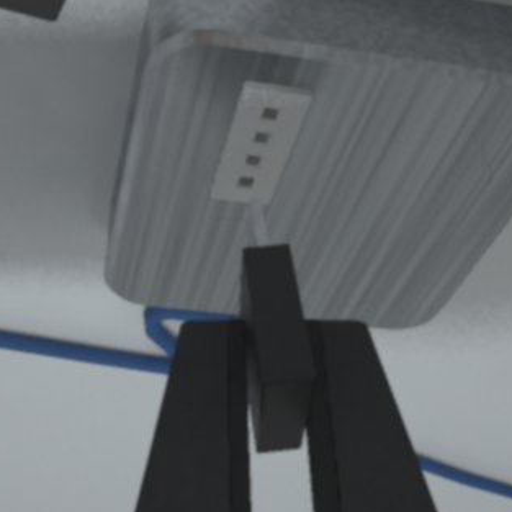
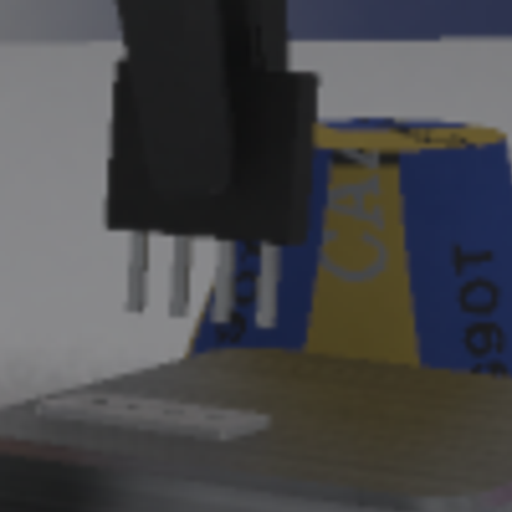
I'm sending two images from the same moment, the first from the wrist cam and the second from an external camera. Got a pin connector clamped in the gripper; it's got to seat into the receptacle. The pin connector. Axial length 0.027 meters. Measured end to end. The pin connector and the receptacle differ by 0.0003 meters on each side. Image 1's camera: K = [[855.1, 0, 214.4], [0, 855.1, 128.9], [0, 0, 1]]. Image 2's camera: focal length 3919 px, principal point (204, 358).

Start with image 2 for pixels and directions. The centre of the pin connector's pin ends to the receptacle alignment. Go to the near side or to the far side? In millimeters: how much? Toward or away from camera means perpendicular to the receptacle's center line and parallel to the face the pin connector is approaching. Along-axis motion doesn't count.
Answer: far side, 3.0 mm

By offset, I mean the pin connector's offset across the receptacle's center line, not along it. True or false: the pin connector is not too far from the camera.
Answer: True

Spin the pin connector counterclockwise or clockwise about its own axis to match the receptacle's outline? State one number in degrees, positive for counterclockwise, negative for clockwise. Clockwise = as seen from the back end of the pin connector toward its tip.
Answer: -11

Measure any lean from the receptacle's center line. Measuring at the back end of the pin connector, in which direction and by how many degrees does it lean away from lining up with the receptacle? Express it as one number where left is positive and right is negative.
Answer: -4°

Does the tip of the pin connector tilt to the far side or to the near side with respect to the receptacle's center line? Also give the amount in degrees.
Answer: near side, 5 degrees

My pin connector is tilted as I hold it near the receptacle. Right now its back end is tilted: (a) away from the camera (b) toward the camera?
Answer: a

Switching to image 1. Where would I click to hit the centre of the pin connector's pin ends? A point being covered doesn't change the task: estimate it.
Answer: (252, 233)

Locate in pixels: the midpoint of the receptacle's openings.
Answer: (257, 150)

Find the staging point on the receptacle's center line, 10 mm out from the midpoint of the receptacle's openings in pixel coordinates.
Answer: (260, 204)

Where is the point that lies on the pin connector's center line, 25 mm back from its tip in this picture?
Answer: (280, 400)

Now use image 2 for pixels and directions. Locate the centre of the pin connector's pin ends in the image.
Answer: (199, 319)

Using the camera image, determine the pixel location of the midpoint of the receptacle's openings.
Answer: (153, 409)

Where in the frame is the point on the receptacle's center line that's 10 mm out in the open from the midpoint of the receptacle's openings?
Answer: (154, 319)

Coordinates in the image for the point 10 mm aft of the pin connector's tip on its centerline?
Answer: (206, 227)

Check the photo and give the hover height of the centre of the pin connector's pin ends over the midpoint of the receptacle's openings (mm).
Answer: 10.6 mm

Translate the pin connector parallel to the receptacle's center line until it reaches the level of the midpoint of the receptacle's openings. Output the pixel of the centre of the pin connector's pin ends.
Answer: (199, 415)

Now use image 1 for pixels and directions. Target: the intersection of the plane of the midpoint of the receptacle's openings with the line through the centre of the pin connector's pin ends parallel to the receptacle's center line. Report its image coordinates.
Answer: (250, 175)

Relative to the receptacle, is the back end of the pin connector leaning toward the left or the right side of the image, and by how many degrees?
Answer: Toward the right side, 6 degrees

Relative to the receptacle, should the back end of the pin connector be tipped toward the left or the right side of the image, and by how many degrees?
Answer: Toward the left side, 6 degrees
